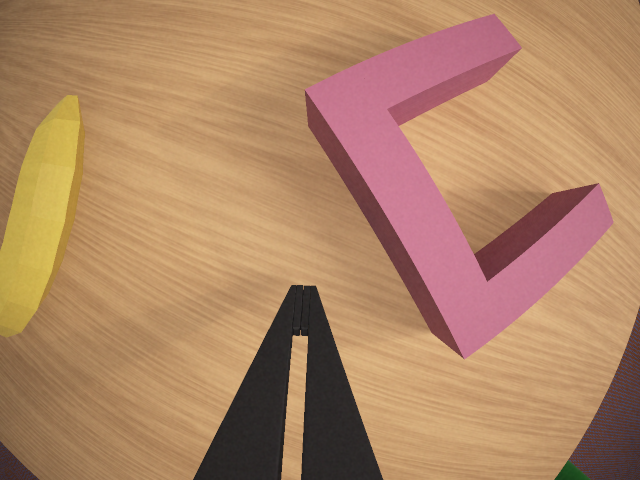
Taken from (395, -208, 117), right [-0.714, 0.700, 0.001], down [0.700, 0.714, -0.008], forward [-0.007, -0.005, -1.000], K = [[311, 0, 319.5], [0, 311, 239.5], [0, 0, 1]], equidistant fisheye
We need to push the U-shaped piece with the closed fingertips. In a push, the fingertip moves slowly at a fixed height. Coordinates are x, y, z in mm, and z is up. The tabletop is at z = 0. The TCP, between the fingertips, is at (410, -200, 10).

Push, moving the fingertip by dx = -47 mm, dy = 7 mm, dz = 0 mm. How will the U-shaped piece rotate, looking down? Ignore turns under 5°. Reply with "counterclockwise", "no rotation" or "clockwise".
no rotation

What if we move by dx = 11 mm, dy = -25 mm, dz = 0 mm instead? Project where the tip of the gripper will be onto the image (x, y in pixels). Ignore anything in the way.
(231, 259)
